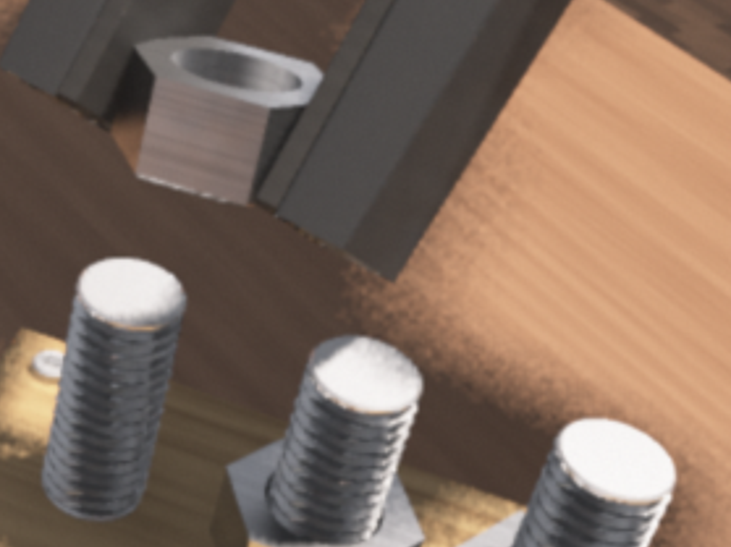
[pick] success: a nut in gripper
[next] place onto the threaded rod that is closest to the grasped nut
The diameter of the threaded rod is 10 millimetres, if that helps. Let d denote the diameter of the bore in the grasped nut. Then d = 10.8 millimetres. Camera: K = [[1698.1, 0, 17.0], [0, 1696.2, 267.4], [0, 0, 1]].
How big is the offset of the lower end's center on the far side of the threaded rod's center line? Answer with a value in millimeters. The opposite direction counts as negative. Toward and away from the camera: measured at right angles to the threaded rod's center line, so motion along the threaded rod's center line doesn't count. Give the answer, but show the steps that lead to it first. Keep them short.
Lower end at (214, 166), threaded rod at (132, 290)
Gap along the axis ≈ 13.0 mm
Pushed straight on, it lands at (186, 289)
Its miss has a component of 12.6 px away from the camera
Scale that way ≈ 6.76 px/mm
Offset = 12.6 / 6.76 = 1.9 mm
Answer: 1.9
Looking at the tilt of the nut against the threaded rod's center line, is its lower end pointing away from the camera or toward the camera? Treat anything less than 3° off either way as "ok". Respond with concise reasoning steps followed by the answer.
If it were straight, the nut would be seen about 58° from end-on
It's seen about 72° from end-on
Its upper end leans 72 - 58 = 14° away from the camera, so its lower end points toward the camera
Answer: toward
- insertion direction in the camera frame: [-0.12, 0.80, 0.59]
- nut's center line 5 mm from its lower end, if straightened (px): (226, 115)
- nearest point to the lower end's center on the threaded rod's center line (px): (157, 166)
